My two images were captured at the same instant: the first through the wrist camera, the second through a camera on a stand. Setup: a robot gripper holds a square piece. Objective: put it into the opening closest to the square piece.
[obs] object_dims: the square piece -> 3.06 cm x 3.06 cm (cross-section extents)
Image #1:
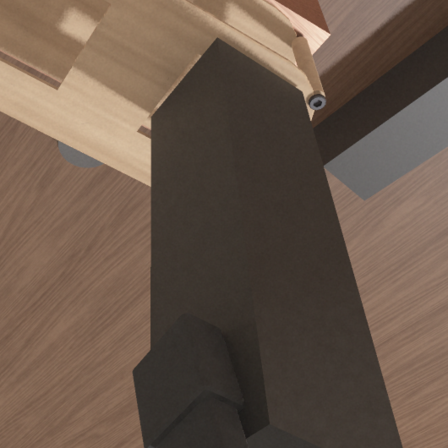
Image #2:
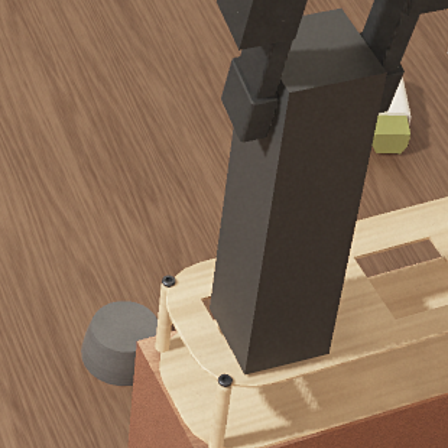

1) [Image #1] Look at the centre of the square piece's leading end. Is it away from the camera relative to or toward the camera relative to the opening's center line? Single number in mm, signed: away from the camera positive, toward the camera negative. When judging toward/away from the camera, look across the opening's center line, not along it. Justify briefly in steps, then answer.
Image #1: tip at [224, 104], opening at [208, 117]
Image #2: tip at [268, 330], opening at [260, 319]
Let g be the gap along the axis, d the offset away from image #1's camera, and s the offset to the right in image #1
s ≈ 5.1 mm
In image #1 it looks -3.1 mm out along the axis: 0.55 g + 0.83 d - 0.02 s = -3.1
In image #2 it looks 3.2 mm across the axis (right is positive): -0.96 d - 0.26 s = 3.2
Solving: g = 1.7 mm, d = -4.7 mm
So: -4.7

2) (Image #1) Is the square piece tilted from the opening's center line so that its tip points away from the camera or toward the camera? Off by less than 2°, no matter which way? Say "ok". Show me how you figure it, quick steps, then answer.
If it were straight, the square piece would be seen about 33° from end-on
It's seen about 33° from end-on
Its tail end leans 33 - 33 = 0°
So: ok

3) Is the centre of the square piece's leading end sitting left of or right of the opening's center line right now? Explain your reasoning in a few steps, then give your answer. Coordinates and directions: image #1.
Tip at [224, 104], opening at [208, 117]
Gap along the axis ≈ 1.7 mm
Pushed straight in, it lands at [224, 101]
Its miss has a component of 17.7 px right
Scale that way ≈ 3.48 px/mm
Offset = 17.7 / 3.48 = 5.1 mm
So: Right

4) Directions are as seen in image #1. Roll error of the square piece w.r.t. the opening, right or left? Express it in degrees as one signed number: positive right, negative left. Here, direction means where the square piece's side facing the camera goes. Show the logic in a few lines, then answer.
Across its tip, its midline runs from [191, 140] to [260, 64]
Matched to the opening, that would run from [193, 141] to [259, 64]
So it's rolled about 2° right
So: 2
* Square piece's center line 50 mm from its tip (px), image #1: [239, 216]
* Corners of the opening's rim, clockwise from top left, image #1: [196, 53], [284, 102], [218, 174], [136, 131]
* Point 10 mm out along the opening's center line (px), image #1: [210, 136]
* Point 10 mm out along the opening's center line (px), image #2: [263, 299]
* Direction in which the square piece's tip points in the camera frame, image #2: [-0.05, 0.73, 0.68]
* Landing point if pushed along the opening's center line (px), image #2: [268, 334]
